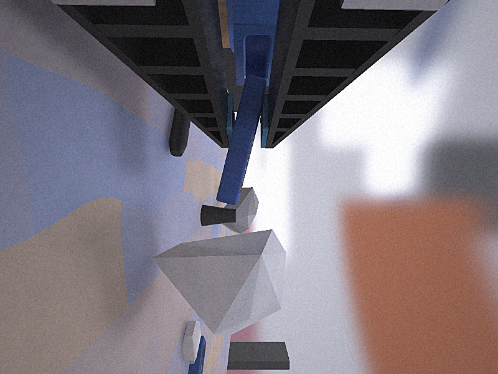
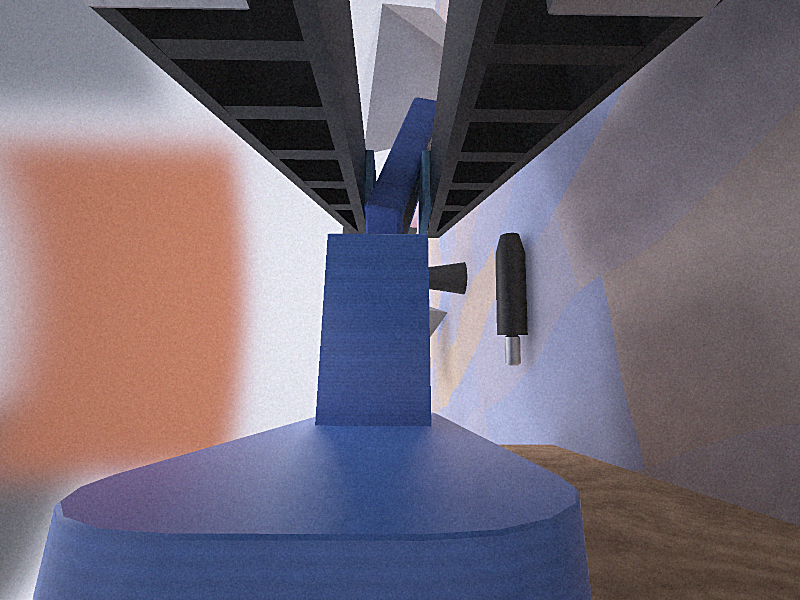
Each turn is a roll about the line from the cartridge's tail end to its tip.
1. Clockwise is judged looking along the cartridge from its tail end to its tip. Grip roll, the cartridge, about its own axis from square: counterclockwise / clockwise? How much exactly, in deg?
Counterclockwise, 2.3°
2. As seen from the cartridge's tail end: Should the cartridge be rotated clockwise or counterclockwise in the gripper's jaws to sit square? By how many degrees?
Clockwise, 2.3°
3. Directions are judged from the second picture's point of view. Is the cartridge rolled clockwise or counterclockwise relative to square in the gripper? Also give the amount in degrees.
Clockwise, 2.3°
